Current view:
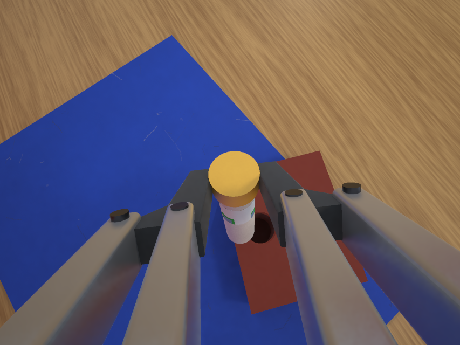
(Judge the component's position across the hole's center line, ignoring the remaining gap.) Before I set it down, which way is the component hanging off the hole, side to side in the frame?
Left

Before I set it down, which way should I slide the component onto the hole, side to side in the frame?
Right

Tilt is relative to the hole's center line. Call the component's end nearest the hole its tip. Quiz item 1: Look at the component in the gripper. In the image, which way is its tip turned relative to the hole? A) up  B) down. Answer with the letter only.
B

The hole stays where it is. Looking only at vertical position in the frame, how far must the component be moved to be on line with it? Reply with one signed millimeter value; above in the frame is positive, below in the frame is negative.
+2.0 mm

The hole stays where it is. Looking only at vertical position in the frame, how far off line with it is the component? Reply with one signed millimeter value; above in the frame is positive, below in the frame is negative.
-2.0 mm

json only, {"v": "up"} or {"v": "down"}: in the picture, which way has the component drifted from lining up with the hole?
{"v": "down"}
